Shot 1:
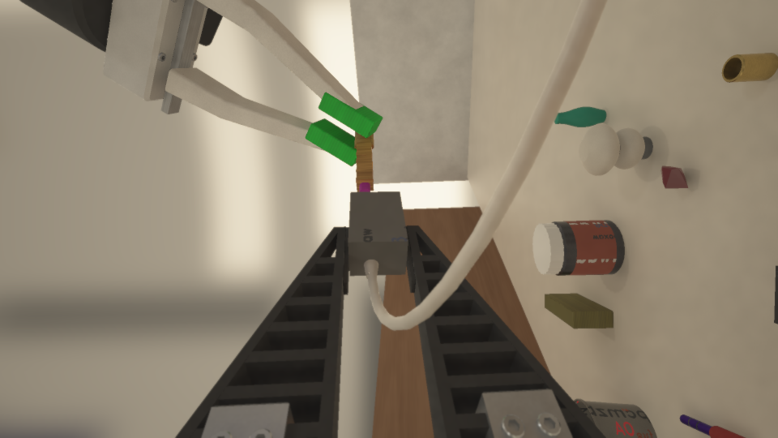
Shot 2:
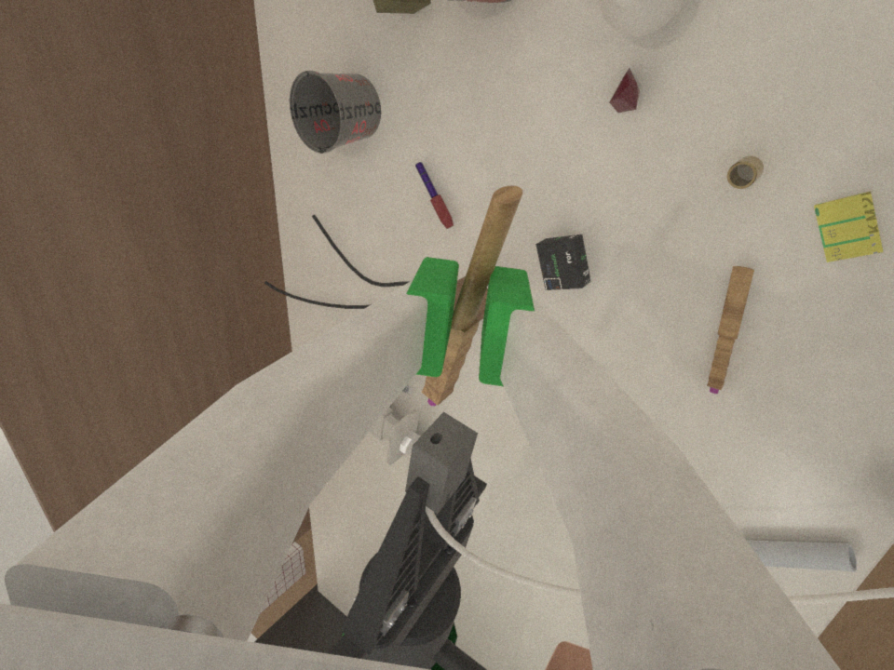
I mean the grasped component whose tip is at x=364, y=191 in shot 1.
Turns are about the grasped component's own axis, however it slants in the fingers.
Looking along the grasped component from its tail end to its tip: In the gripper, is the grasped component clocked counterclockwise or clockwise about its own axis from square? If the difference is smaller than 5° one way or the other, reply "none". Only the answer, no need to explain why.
clockwise
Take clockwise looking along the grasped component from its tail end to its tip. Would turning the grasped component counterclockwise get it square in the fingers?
yes
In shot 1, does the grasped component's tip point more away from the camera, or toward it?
toward
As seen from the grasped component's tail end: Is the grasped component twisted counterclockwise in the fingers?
no
